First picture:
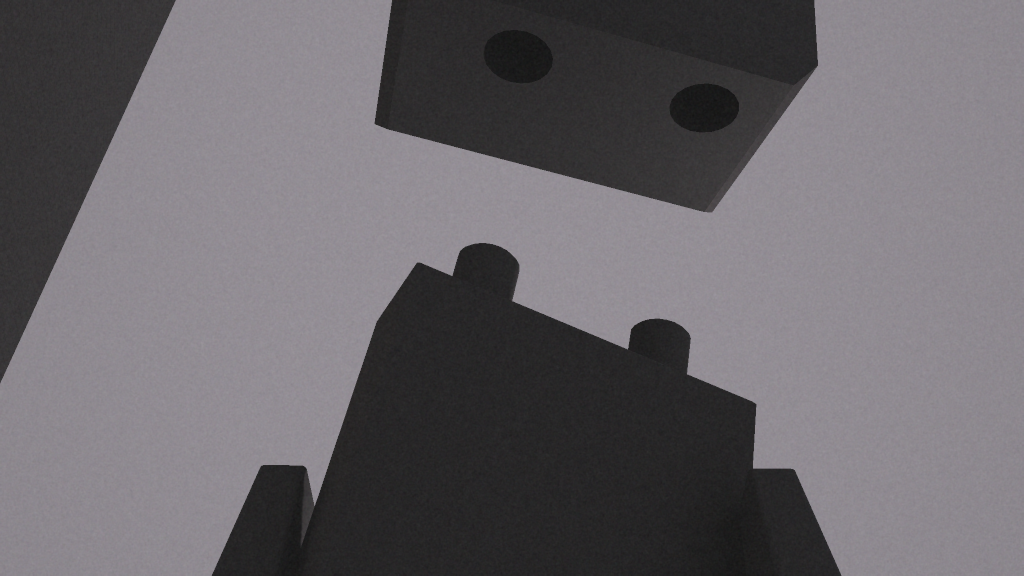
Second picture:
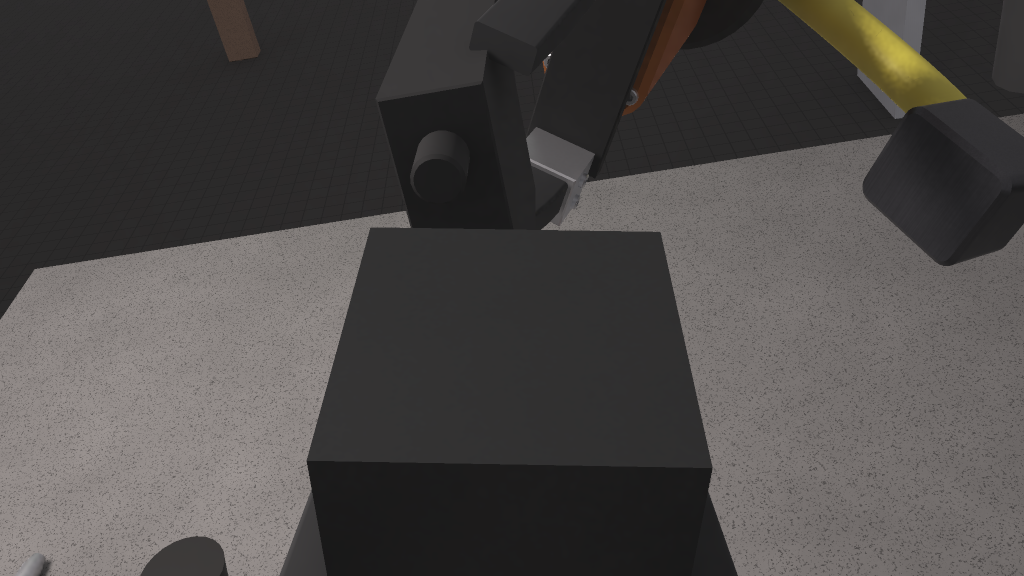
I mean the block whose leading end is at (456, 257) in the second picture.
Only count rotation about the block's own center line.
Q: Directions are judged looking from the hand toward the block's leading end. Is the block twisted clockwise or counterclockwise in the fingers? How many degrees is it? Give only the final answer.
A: Clockwise, 25°
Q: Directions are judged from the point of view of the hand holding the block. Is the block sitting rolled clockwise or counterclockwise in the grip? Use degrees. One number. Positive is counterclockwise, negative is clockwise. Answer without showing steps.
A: -25
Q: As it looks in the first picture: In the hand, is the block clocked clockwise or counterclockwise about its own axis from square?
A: Clockwise
